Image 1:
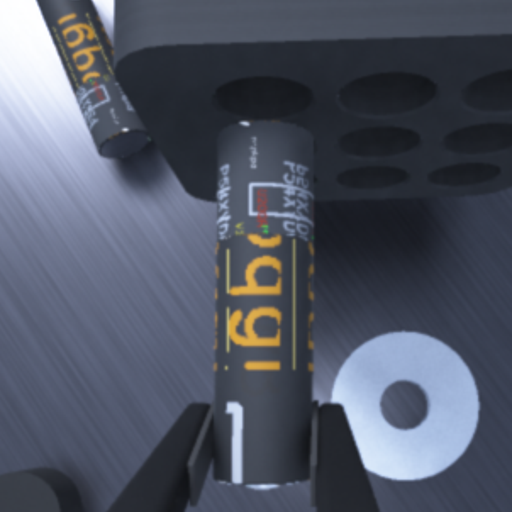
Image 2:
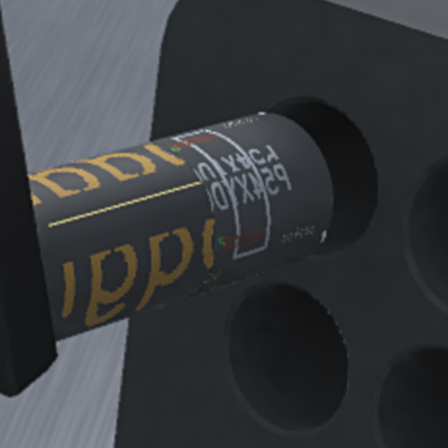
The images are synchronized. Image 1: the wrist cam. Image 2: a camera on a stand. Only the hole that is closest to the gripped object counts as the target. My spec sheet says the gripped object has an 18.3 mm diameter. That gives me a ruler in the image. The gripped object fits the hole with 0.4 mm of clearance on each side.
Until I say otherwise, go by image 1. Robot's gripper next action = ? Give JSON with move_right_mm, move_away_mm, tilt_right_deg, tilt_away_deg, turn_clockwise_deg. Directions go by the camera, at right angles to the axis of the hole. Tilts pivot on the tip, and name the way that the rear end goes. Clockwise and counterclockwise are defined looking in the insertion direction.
{"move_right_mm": -0.2, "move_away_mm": 0.3, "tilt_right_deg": 2, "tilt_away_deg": -2, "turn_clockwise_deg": 0}
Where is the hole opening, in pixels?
(264, 101)
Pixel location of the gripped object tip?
(266, 137)
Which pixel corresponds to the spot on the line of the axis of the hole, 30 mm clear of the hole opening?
(267, 251)
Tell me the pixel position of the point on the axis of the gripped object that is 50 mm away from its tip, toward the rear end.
(263, 397)
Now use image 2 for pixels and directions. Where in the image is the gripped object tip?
(275, 188)
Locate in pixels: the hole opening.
(311, 179)
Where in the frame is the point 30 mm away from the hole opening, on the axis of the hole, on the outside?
(151, 224)
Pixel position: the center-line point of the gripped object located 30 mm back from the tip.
(102, 239)
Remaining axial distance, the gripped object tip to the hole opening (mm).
7 mm
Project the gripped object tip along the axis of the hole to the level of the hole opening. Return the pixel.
(312, 177)
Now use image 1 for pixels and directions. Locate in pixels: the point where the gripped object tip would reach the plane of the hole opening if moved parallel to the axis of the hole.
(265, 100)
